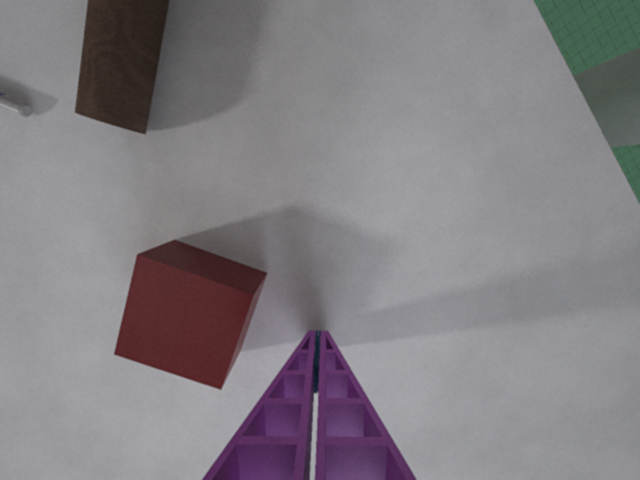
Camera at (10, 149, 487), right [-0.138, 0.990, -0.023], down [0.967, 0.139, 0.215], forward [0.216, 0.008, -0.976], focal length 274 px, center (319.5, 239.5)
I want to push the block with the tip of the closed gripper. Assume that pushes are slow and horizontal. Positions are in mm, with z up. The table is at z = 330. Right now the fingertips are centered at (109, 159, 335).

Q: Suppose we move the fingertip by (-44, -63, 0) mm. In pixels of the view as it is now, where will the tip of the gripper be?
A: (222, 260)

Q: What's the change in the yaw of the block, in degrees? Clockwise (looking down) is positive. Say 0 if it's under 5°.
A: -48

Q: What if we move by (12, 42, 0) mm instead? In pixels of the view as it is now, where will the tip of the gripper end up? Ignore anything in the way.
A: (382, 368)
